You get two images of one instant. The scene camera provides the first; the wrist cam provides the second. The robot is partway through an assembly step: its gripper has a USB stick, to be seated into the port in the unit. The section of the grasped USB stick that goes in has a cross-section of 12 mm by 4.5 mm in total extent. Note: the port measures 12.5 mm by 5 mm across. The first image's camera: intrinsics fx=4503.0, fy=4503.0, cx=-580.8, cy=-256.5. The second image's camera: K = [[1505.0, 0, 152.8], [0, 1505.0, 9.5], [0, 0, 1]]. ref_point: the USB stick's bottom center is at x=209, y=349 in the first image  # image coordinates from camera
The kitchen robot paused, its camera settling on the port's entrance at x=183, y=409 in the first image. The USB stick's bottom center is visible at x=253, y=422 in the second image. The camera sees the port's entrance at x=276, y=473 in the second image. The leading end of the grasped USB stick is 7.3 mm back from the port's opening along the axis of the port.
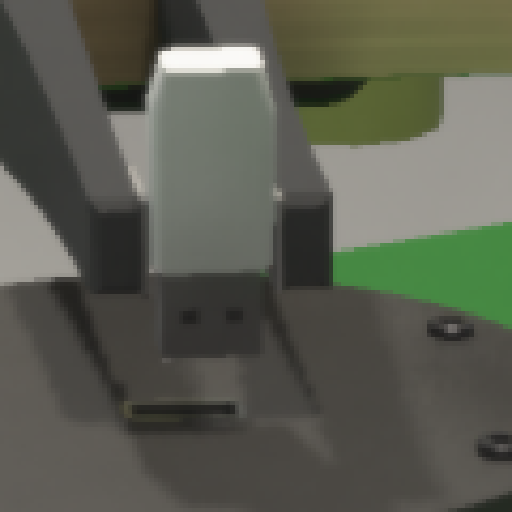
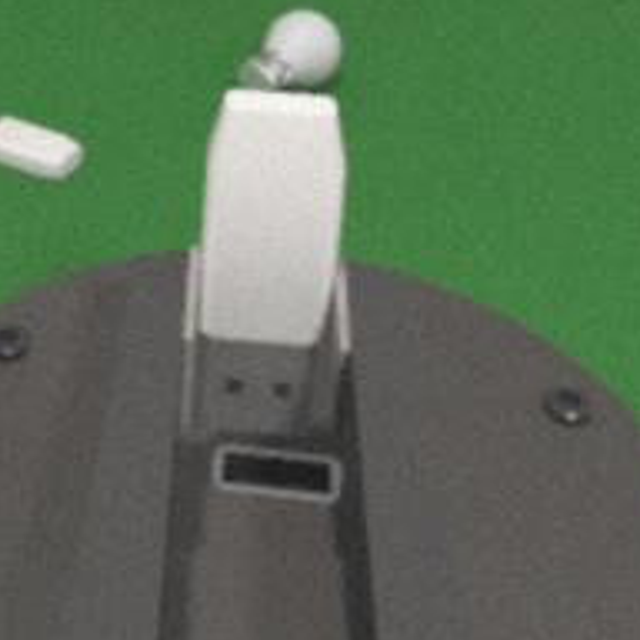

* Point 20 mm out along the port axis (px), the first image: x=182, y=248
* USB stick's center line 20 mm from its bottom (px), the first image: x=210, y=198
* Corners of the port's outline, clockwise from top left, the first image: x=129, y=403, x=235, y=402, x=238, y=416, x=132, y=417
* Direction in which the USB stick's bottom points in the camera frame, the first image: [0.06, 0.93, 0.36]
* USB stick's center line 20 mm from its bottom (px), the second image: x=267, y=260
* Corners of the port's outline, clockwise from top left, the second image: x=224, y=450, x=332, y=463, x=331, y=495, x=220, y=482
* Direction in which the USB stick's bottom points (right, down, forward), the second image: [-0.05, 0.95, 0.29]
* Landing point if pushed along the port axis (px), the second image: x=249, y=471
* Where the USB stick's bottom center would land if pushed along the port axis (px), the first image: x=209, y=408

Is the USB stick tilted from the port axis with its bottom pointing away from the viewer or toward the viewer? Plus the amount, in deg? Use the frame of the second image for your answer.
11 degrees toward

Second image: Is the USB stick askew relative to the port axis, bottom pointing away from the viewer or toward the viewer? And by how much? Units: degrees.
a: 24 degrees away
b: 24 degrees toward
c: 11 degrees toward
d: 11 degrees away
c
